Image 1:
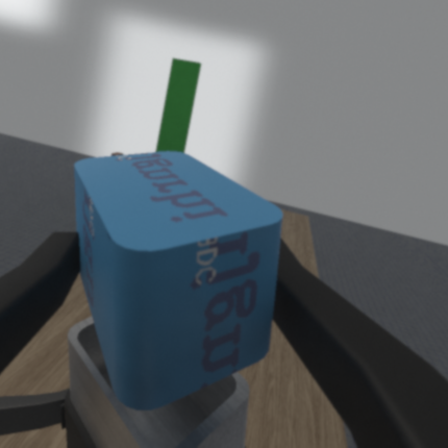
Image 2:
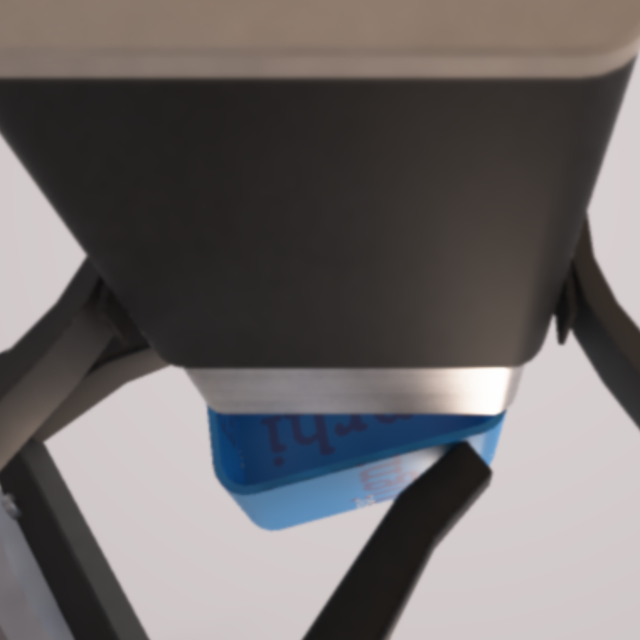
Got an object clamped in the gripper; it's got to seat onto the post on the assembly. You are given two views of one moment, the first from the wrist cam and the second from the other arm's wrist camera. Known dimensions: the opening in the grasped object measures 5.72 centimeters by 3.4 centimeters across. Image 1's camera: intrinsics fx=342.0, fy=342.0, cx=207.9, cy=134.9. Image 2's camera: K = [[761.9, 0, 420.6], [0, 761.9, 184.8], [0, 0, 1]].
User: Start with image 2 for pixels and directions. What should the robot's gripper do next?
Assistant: Twist the object 14.7° anticlockwise, as seen from its back end. Move the object 3.6 mm to the right and 0.9 mm toward the viewer. Then guide it straight on.

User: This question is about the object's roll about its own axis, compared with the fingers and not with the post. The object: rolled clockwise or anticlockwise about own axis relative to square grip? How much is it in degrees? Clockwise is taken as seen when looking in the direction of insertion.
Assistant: Anticlockwise, 25.0°
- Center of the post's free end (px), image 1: (151, 357)
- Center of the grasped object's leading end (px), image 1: (160, 295)
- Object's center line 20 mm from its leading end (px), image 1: (161, 230)
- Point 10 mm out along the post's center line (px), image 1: (152, 328)
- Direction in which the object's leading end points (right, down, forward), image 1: [-0.05, 0.98, 0.21]
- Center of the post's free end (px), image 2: (362, 327)
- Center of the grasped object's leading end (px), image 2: (352, 374)
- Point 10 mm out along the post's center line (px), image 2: (366, 349)
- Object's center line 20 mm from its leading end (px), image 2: (358, 406)
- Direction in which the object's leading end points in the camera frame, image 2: [0.00, -0.58, -0.82]
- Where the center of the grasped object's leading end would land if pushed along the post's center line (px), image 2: (342, 326)
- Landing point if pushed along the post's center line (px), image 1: (159, 365)
